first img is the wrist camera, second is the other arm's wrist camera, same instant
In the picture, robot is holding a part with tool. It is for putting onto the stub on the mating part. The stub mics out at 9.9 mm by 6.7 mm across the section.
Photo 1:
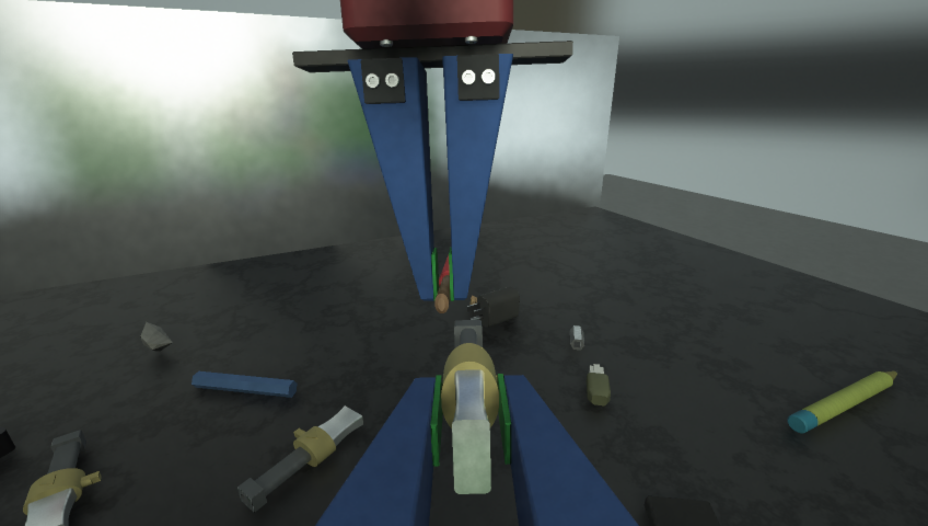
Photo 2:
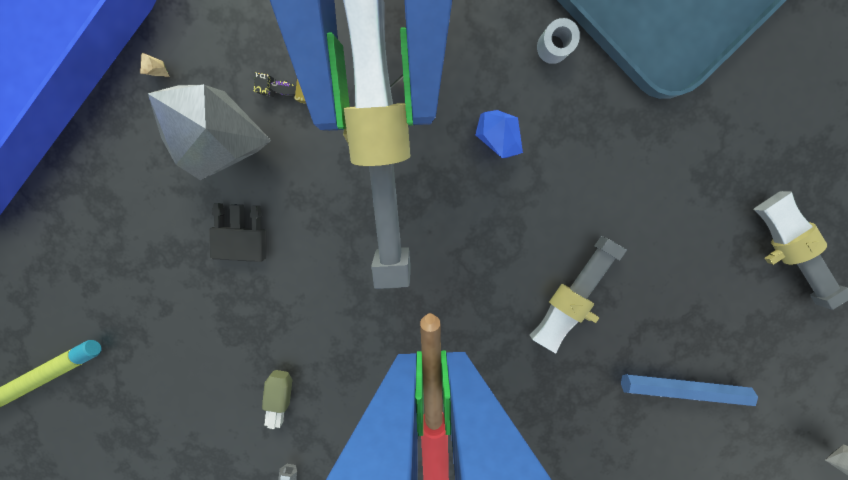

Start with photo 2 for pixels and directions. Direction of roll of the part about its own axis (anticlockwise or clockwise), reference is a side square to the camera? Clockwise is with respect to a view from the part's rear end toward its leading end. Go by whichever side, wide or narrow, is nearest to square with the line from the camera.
Clockwise
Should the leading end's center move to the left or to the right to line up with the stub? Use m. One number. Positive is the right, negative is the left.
0.012
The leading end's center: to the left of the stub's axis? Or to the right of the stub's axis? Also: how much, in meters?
Left, 0.012 m
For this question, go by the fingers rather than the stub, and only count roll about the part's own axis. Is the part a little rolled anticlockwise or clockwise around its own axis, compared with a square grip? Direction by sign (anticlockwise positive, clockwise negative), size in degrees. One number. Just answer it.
0
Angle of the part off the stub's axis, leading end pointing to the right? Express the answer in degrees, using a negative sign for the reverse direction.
1
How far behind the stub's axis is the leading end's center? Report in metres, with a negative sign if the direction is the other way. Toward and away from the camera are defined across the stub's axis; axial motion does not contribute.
0.013
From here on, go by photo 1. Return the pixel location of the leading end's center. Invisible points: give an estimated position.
(468,336)
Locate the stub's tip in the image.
(441,304)
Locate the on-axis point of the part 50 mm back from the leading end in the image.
(469,388)
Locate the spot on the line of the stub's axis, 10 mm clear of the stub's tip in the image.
(439,310)
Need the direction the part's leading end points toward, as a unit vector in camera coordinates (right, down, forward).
[0.00, -0.18, 0.98]
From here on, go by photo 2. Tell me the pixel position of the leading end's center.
(393,278)
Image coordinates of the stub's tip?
(430,318)
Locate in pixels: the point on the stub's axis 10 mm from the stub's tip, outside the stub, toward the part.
(429,292)
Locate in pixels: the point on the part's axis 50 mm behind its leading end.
(378,132)
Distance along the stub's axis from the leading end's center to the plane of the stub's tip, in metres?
0.009 m
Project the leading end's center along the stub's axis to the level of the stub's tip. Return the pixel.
(395,300)
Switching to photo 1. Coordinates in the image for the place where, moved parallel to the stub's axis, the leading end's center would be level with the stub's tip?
(468,329)
